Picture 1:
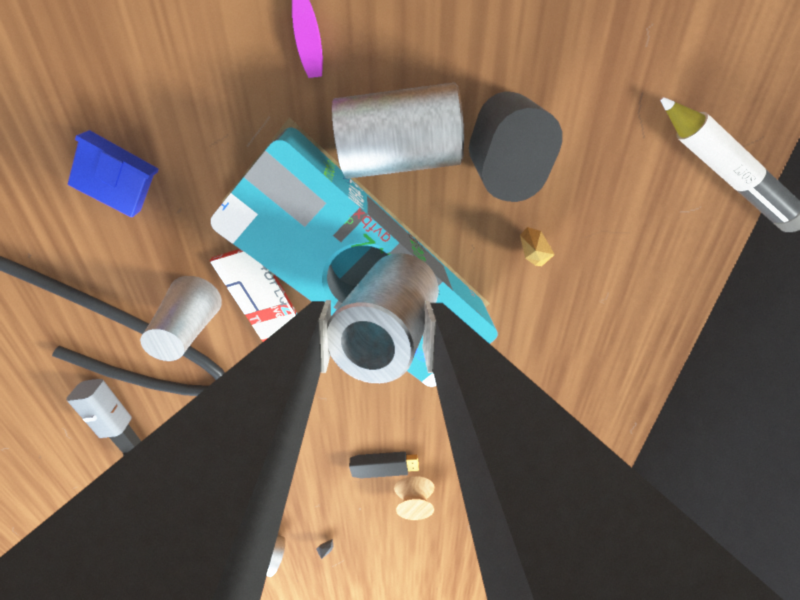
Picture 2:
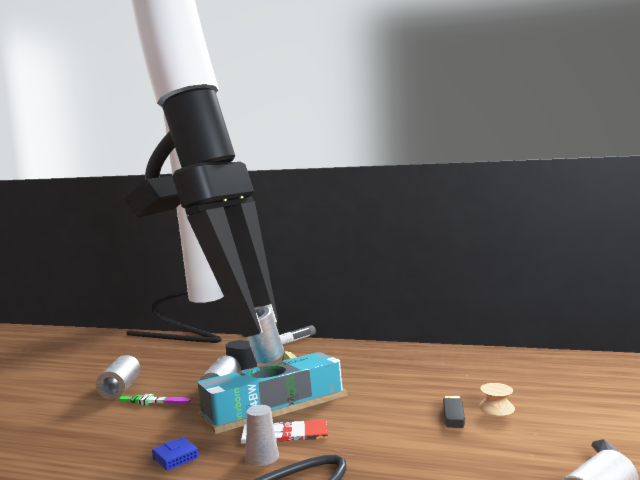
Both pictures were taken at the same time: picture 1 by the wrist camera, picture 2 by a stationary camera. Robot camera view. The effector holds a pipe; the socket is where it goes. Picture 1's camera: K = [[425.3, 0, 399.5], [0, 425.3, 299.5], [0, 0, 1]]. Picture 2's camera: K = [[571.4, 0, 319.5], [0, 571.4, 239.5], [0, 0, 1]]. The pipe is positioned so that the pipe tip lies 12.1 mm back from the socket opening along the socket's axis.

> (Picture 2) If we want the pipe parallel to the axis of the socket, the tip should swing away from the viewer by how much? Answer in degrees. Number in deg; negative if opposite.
-16
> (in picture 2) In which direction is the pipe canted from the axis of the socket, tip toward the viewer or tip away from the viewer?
away
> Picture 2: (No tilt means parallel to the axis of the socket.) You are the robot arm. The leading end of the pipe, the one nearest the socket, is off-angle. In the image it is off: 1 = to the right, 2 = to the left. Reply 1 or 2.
1
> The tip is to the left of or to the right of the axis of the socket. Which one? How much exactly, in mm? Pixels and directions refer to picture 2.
right, 3.8 mm
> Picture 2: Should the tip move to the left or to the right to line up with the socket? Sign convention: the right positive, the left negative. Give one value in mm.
-3.8
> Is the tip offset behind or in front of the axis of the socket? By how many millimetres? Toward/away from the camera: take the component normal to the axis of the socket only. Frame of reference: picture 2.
behind, 15.7 mm
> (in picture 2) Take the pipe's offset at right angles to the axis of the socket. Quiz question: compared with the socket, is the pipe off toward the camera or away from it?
Away from it
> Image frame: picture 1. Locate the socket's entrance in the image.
(363, 280)
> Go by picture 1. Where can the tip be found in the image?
(402, 287)
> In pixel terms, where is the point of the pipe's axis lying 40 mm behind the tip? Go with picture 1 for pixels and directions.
(373, 336)
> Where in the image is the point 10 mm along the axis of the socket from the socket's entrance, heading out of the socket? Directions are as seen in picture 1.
(363, 292)
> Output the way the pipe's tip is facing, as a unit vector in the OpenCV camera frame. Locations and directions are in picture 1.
[0.24, -0.42, 0.87]
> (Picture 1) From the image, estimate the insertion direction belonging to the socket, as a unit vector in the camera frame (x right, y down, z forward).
[-0.08, -0.51, 0.86]
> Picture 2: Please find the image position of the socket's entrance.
(267, 371)
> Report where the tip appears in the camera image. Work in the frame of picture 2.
(269, 354)
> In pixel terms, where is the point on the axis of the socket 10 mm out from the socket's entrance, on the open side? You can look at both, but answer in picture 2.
(266, 361)
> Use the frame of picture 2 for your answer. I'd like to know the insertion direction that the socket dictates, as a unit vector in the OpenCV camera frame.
[0.10, 0.99, 0.07]
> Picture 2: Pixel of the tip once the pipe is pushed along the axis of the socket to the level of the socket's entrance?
(270, 366)
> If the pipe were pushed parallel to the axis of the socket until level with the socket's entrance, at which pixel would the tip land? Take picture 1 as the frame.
(400, 273)
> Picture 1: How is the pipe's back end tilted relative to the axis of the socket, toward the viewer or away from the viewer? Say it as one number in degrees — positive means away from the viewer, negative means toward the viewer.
-6
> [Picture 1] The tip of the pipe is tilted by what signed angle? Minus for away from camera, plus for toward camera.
-6°
